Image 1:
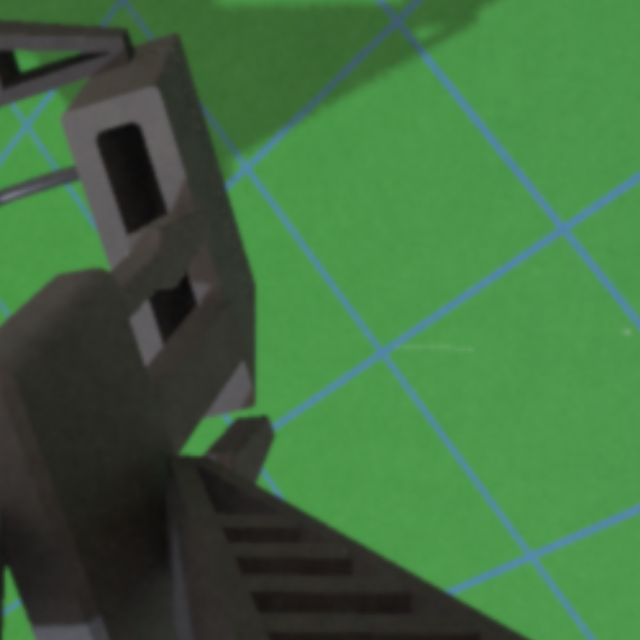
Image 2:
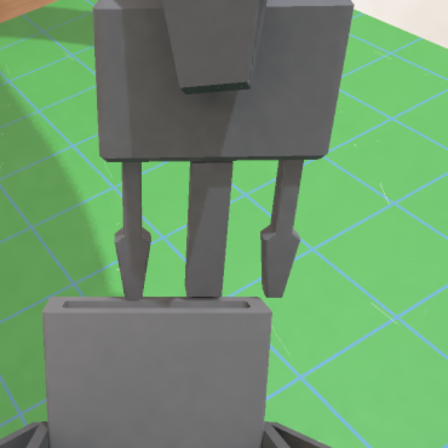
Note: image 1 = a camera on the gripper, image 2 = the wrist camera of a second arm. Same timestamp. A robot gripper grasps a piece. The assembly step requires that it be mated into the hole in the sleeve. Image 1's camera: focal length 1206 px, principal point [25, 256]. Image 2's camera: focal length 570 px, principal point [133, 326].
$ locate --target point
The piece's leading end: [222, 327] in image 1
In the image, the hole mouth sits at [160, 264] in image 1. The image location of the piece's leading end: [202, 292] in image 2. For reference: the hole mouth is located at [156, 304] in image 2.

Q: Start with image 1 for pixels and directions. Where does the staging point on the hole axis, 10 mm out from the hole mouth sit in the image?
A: [154, 292]
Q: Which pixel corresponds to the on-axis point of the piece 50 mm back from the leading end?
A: [43, 568]
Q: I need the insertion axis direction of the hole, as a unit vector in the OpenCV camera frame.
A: [0.18, -0.32, 0.93]
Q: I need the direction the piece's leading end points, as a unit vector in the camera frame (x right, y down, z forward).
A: [0.44, -0.37, 0.82]
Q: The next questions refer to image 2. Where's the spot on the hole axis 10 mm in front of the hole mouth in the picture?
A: [156, 252]
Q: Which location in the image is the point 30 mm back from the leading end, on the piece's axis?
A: [212, 139]
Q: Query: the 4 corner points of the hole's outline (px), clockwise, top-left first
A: [65, 300], [246, 300], [251, 308], [61, 308]
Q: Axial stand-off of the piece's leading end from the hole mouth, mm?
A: 1.0 mm
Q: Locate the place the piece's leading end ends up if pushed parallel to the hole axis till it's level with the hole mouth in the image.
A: [202, 297]
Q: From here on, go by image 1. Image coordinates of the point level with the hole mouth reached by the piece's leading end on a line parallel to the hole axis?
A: [223, 324]
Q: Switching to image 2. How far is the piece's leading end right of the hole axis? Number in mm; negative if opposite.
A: 9.0
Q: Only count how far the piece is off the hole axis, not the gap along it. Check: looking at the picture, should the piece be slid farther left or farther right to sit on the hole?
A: Farther left
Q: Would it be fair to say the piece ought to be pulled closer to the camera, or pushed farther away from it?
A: pulled
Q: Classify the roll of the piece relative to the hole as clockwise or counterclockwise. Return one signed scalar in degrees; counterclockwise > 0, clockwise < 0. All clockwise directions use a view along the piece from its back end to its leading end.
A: 0.2
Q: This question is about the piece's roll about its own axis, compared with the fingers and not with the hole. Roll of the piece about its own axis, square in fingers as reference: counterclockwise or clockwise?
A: Counterclockwise
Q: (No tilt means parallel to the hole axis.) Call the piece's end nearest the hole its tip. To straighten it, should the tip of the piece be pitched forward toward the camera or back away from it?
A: The tip should be pitched forward toward the camera.
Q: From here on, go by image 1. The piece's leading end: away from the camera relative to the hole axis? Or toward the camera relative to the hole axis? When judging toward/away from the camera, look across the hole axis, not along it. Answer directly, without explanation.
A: Away
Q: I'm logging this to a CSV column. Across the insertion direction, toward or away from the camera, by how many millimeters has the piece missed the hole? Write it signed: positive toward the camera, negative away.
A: -6.6
